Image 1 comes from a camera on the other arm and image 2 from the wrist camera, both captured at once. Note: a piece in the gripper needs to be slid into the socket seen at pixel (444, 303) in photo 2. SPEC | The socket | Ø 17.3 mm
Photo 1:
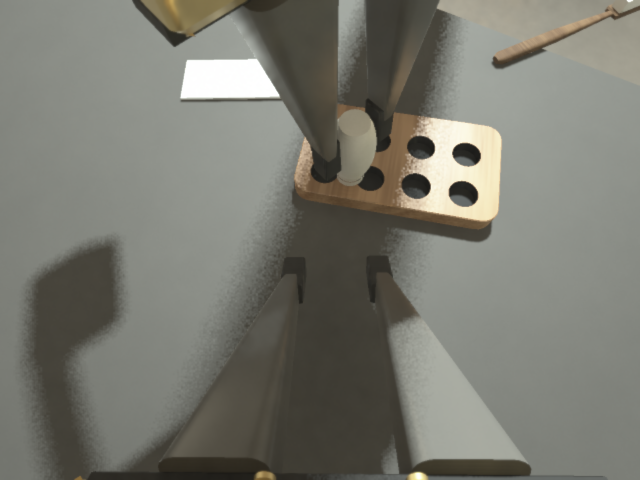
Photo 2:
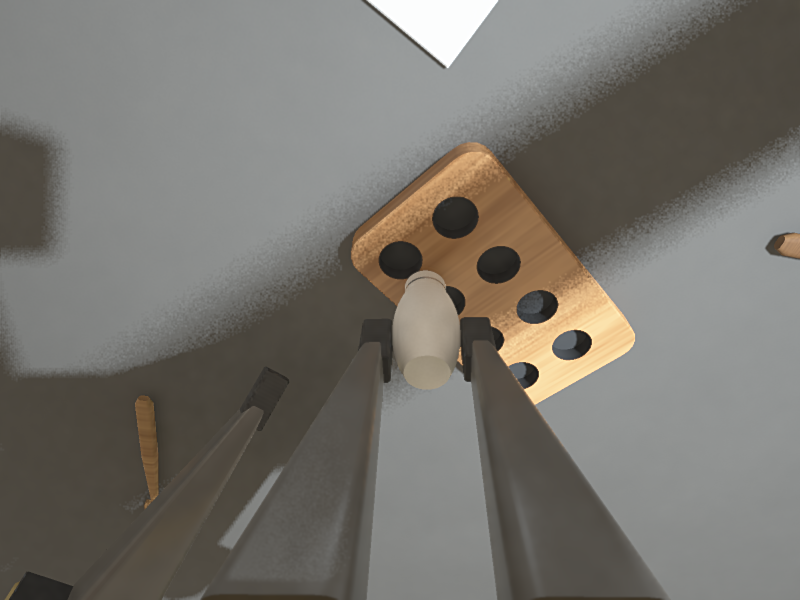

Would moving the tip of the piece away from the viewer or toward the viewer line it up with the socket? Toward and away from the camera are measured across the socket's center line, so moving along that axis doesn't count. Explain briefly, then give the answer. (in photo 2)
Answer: Photo 2: tip at (425, 286), socket at (444, 303)
Photo 1: tip at (349, 174), socket at (370, 178)
Let g be the gap along the axis, d the offset away from photo 2's camera, and s the offset to the right in photo 2
s ≈ -7.1 mm
In photo 2 it looks -7.6 mm out along the axis: 0.58 g + 0.82 d + 0.02 s = -7.6
In photo 1 it looks 0.1 mm out along the axis: 0.52 g - 0.48 d + 0.71 s = 0.1
Solving: g = 0.9 mm, d = -9.7 mm
Answer: away

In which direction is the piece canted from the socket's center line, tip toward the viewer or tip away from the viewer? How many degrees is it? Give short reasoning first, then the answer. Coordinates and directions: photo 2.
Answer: If it were straight, the piece would be seen about 33° from end-on
It's seen about 35° from end-on
Its rear end leans 35 - 33 = 2° away from the viewer, so its tip points toward the viewer
Answer: 2 deg toward

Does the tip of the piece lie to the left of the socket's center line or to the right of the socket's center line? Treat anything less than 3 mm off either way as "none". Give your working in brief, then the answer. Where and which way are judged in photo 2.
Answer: Tip at (425, 286), socket at (444, 303)
Gap along the axis ≈ 1.0 mm
Pushed straight in, it lands at (425, 285)
Its miss has a component of 17.5 px to the left
Scale that way ≈ 2.46 px/mm
Offset = 17.5 / 2.46 = 7.1 mm
Answer: left
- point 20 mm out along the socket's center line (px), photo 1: (373, 159)
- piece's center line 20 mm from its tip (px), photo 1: (351, 156)
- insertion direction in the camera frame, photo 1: [0.03, 0.36, 0.93]
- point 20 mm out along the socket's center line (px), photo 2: (448, 333)
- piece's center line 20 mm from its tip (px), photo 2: (425, 317)
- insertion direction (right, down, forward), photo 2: [0.00, -0.57, 0.82]
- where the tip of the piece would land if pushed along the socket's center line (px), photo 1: (349, 175)

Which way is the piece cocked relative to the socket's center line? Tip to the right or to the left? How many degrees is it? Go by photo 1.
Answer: 0 deg
